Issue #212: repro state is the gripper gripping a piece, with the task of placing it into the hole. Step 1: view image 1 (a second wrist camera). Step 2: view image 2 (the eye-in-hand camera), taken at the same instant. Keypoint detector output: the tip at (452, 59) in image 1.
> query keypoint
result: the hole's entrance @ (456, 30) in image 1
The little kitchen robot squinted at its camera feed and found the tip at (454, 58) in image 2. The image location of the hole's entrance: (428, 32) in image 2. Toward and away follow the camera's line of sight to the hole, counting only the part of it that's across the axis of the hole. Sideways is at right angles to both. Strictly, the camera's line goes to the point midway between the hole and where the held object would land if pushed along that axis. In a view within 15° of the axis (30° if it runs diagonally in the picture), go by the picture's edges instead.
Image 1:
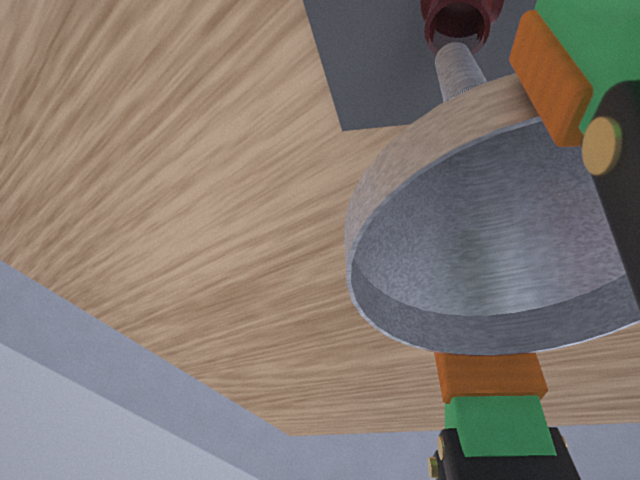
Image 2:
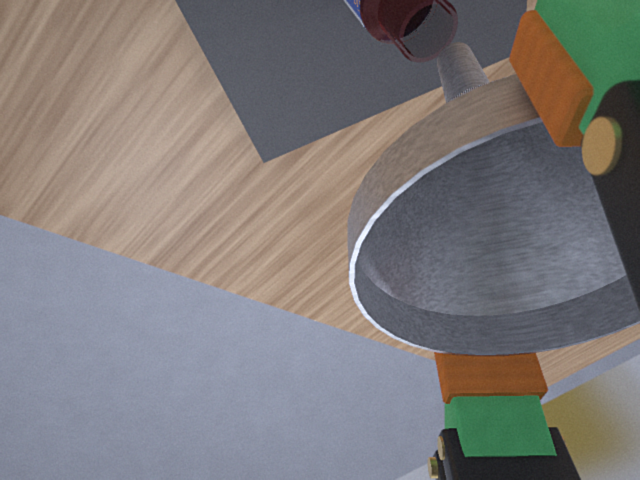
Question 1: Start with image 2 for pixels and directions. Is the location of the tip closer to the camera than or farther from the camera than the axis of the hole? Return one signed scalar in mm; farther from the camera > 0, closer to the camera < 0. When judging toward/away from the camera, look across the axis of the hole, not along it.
-0.2
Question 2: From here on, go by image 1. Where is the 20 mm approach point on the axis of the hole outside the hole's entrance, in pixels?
(451, 63)
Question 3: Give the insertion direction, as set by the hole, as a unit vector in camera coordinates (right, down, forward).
[0.26, -0.73, 0.63]
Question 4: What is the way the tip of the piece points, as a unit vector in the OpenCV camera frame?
[0.00, -0.75, 0.66]
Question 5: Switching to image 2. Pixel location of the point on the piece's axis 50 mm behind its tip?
(502, 181)
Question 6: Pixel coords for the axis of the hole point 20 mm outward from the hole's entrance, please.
(459, 64)
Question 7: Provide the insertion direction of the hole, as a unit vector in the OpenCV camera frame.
[-0.26, -0.72, 0.64]
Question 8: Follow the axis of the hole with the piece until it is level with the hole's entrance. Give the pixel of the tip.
(428, 31)
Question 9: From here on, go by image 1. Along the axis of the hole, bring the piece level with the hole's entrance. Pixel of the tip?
(456, 31)
